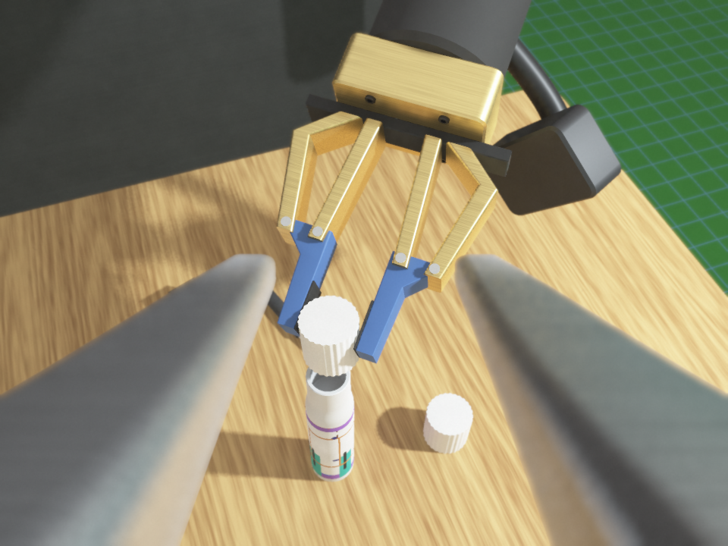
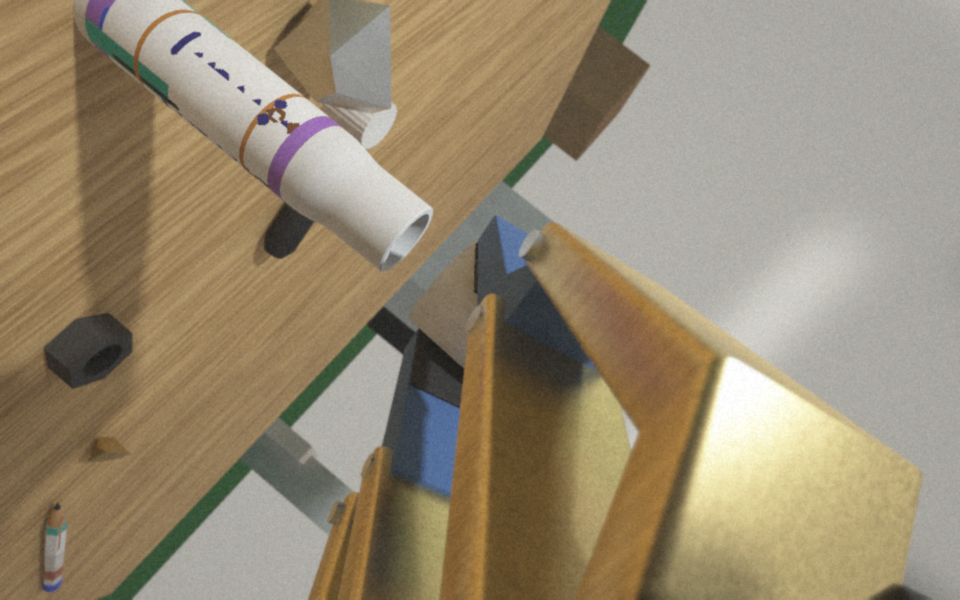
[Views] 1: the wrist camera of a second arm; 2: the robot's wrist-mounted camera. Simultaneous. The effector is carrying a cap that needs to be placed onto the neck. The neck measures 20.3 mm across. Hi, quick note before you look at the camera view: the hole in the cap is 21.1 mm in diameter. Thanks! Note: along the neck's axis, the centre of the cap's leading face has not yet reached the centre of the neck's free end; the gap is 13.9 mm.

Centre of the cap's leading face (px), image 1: (331, 351)
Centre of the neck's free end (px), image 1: (328, 375)
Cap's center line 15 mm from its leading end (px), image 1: (329, 332)
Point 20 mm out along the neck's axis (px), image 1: (326, 352)
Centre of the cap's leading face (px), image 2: (444, 279)
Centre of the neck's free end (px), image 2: (407, 240)
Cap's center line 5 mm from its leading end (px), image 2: (460, 293)
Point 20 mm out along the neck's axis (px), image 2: (469, 291)
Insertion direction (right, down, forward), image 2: [-0.78, -0.63, 0.06]
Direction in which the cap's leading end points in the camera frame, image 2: [-0.75, -0.66, 0.06]
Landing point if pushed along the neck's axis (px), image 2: (400, 243)
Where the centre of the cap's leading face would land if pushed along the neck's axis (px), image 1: (332, 367)
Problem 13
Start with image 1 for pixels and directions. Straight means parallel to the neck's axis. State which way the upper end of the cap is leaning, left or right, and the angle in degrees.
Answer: Left, 2 degrees
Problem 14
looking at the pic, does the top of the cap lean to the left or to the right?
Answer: left
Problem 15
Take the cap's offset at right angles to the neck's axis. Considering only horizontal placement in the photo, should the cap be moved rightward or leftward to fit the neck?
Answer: It should be moved leftward.
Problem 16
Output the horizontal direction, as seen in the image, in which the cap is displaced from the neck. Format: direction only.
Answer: right
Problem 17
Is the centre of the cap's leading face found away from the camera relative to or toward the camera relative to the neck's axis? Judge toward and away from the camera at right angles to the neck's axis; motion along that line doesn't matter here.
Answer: Away
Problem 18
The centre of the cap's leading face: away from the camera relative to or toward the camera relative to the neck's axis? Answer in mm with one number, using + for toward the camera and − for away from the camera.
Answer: -3.9
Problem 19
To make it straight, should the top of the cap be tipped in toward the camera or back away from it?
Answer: It should be tipped 2 degrees in toward the camera.
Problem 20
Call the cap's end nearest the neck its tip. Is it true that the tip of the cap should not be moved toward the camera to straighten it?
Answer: Yes
